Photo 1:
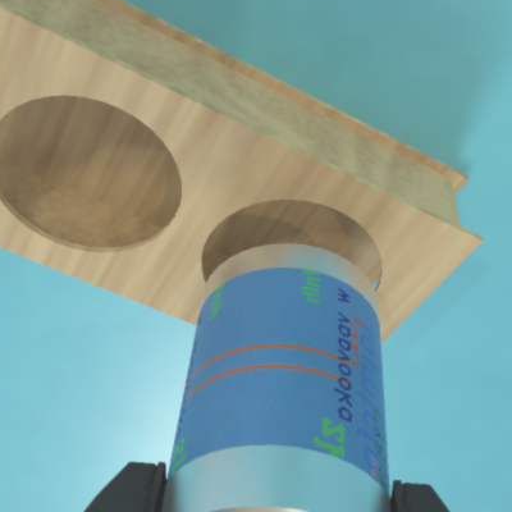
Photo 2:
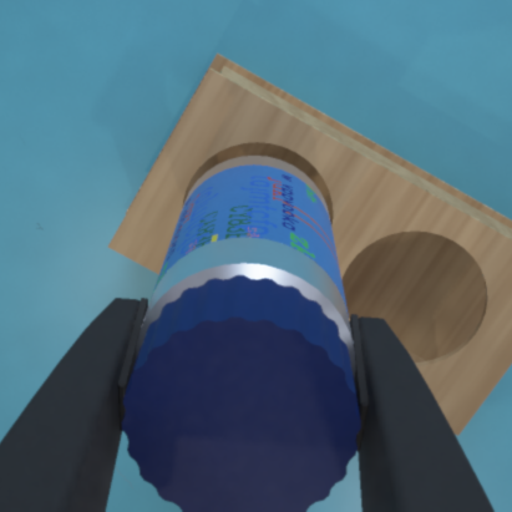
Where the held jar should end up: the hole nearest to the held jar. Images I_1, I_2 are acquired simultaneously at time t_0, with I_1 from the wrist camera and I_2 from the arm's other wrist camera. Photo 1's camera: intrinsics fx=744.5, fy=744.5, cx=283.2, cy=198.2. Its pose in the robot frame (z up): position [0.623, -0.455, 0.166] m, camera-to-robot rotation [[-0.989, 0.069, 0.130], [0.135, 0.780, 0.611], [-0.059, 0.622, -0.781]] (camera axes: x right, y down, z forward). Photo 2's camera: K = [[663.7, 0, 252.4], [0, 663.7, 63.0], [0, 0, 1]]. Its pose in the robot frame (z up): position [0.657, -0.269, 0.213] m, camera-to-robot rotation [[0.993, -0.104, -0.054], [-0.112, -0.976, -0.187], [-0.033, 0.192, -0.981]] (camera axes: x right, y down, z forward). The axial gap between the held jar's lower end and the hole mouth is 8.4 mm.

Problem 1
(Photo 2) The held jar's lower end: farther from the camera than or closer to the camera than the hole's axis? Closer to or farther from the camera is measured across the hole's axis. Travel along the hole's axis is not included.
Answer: closer
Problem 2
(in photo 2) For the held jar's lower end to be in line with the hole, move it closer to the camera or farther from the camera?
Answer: farther
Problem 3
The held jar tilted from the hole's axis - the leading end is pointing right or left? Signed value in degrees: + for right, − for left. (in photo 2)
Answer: 0
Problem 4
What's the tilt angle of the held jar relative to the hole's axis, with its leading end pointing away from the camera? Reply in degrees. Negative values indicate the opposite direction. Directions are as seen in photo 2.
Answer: 0
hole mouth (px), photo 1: (291, 270)
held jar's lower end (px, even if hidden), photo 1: (290, 302)
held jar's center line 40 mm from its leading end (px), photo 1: (279, 472)
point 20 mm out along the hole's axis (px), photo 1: (286, 339)
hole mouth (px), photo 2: (257, 214)
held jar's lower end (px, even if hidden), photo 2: (255, 223)
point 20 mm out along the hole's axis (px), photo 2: (255, 249)
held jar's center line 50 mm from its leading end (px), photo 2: (246, 342)
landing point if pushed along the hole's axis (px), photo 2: (256, 210)
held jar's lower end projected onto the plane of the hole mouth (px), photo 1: (292, 274)
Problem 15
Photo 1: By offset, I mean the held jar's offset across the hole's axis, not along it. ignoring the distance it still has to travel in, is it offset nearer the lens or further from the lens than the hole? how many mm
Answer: further from the lens, 1 mm
